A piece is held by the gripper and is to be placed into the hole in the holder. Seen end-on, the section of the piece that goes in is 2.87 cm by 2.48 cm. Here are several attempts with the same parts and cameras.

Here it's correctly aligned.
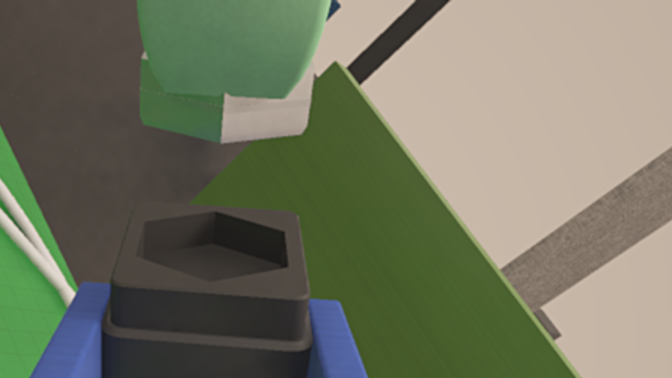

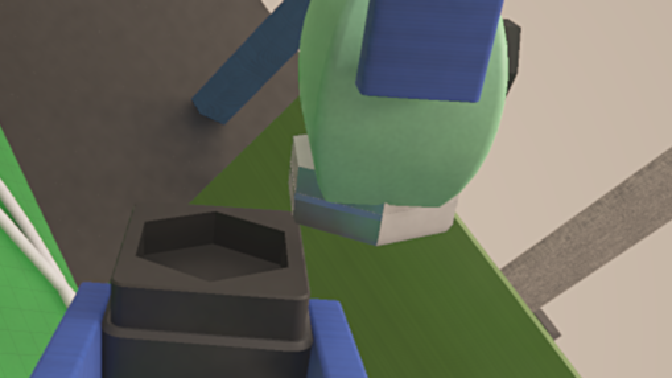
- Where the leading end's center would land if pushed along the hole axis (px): (357, 249)
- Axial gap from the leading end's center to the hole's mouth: 7.1 mm

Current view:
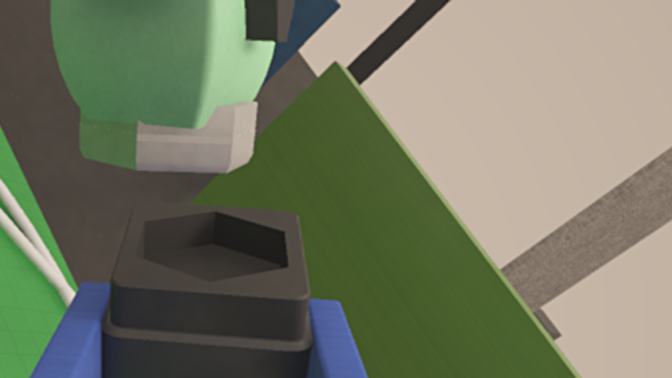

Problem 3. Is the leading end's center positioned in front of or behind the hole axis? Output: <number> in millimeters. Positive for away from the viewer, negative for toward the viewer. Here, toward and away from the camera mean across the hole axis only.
0.6
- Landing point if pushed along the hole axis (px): (163, 239)
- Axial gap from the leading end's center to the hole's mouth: 14.0 mm
